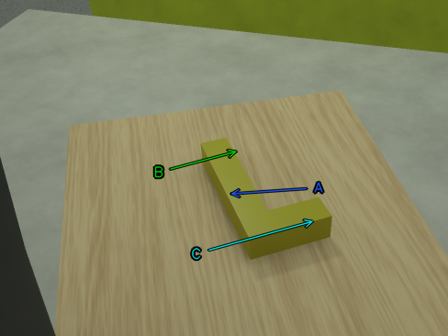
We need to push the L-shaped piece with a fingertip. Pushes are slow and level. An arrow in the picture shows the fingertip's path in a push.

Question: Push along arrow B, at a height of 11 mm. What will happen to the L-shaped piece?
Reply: It slides, and turns clockwise by about 20° (seen from above).

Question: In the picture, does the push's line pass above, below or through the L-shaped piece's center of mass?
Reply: Above it

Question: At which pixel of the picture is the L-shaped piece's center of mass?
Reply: (251, 200)

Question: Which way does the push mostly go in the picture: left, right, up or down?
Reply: right

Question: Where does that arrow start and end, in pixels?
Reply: From (170, 169) to (235, 151)
